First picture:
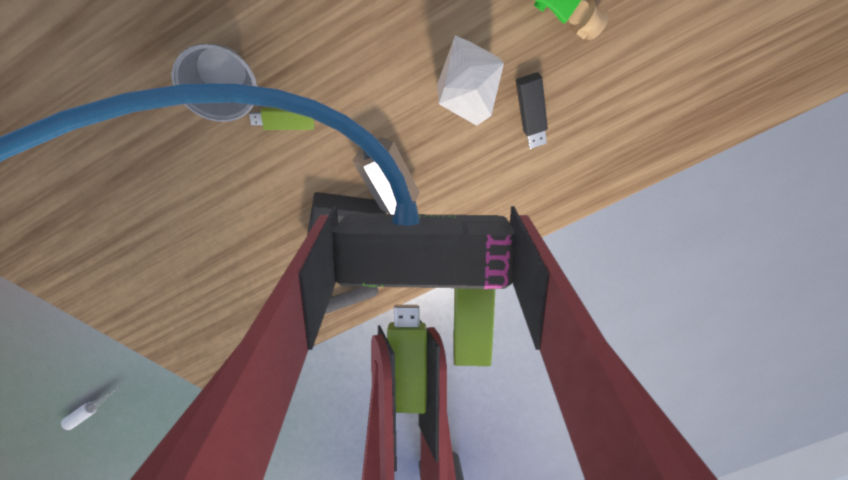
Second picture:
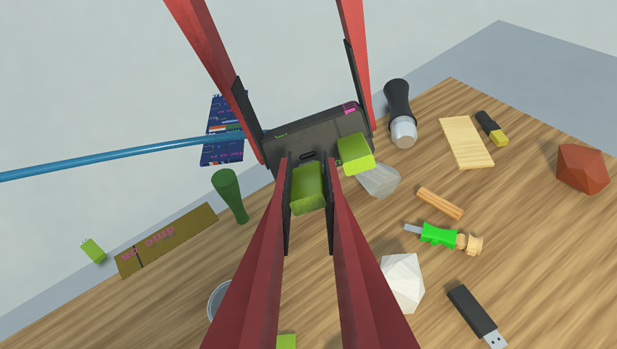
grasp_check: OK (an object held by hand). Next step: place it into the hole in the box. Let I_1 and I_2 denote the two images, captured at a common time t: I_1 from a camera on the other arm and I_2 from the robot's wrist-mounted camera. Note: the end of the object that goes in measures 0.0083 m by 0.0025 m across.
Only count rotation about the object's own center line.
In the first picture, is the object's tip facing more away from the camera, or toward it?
Toward
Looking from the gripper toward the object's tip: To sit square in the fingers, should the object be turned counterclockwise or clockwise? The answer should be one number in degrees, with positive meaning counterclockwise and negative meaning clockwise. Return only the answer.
-19.6
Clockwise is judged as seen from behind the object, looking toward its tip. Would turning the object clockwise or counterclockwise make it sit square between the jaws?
Clockwise
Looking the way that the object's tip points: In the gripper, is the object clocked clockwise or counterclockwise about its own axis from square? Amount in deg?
19.6° counterclockwise
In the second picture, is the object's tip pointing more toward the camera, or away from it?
Away
